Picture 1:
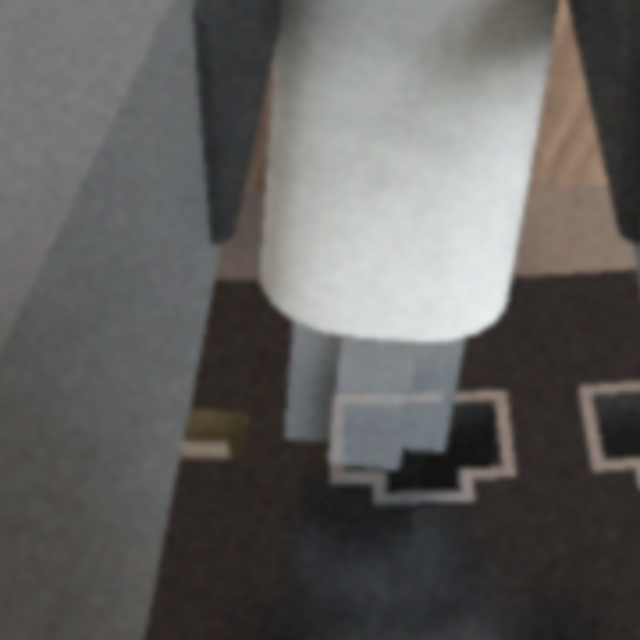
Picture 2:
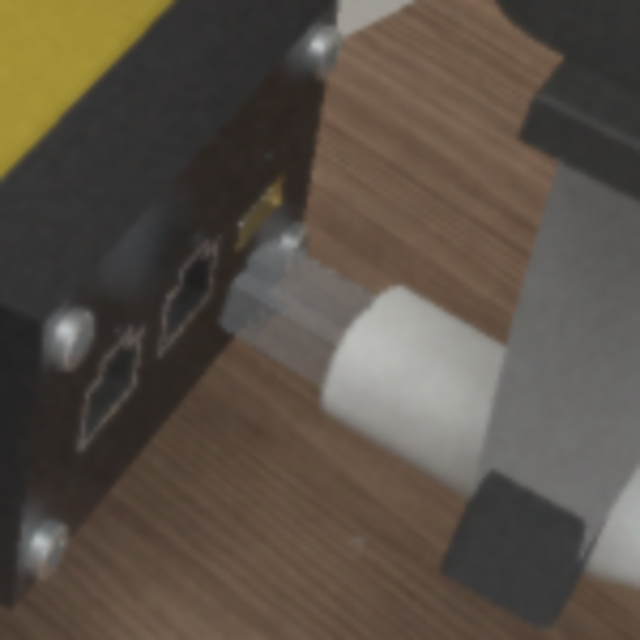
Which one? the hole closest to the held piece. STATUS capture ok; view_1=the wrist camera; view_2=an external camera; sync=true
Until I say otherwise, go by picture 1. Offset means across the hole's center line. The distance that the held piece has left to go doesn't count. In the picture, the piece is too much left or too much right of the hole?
Too much left
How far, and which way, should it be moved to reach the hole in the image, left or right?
4.2 mm right
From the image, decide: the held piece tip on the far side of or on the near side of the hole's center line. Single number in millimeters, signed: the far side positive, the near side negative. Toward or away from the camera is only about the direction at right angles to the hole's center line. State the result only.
-2.4
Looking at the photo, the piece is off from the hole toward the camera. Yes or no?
Yes
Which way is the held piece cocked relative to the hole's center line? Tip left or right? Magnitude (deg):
Left, 6.0°
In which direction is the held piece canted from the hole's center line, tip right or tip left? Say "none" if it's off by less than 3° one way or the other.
Left
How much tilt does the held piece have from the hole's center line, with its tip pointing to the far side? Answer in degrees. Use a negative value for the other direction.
-5.2
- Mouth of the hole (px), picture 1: [421, 436]
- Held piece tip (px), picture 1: [365, 417]
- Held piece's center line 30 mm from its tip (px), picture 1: [406, 99]
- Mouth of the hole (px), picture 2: [188, 297]
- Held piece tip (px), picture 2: [249, 282]
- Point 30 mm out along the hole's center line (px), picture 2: [424, 398]
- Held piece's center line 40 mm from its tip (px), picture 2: [550, 461]
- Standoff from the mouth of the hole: 5.7 mm
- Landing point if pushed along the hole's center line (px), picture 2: [206, 263]
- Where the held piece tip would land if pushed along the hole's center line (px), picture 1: [367, 459]
